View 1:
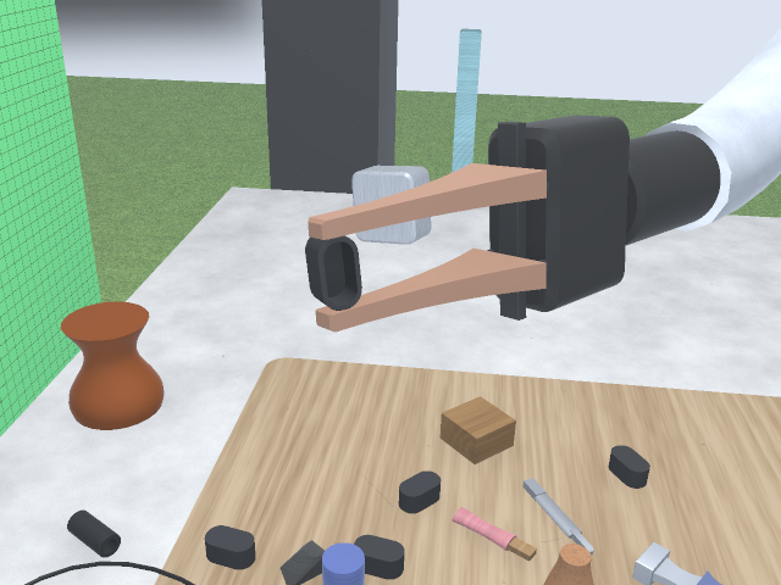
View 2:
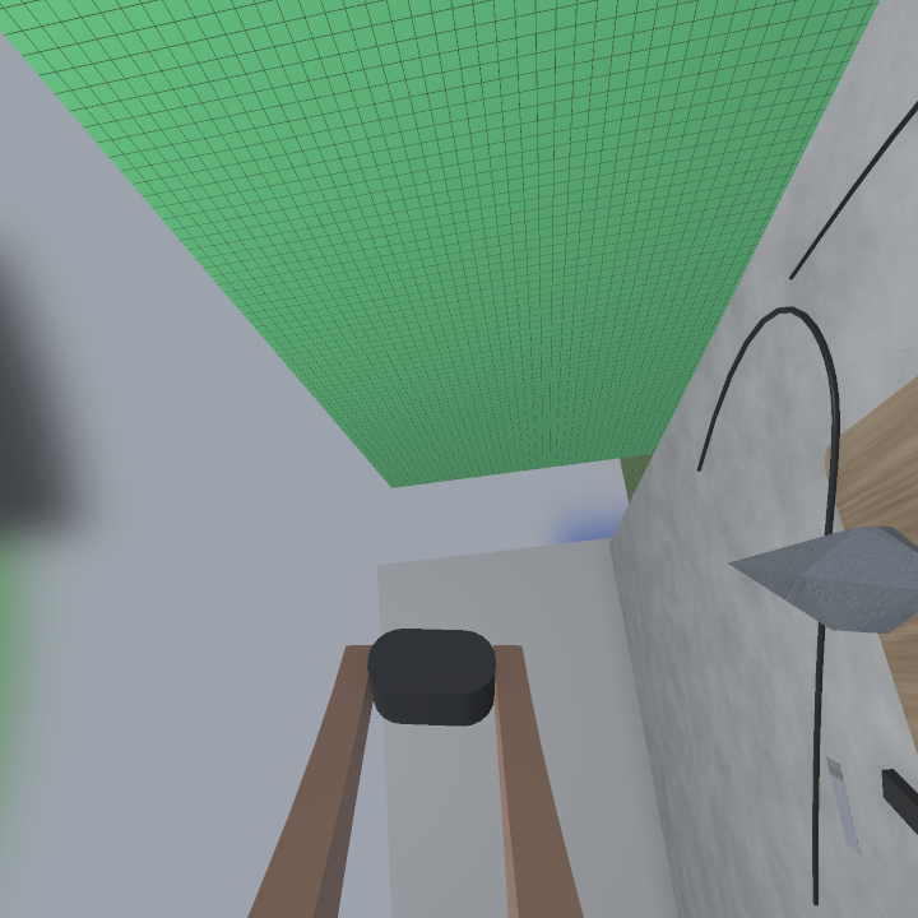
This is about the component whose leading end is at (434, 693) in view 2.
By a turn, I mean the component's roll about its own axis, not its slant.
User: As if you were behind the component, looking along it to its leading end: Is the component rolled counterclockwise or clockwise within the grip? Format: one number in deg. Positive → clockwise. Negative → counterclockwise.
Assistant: 3
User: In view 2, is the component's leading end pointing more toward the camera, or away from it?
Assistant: Away
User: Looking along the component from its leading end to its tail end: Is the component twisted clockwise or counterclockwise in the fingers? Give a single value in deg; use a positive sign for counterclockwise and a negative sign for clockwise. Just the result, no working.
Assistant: 3
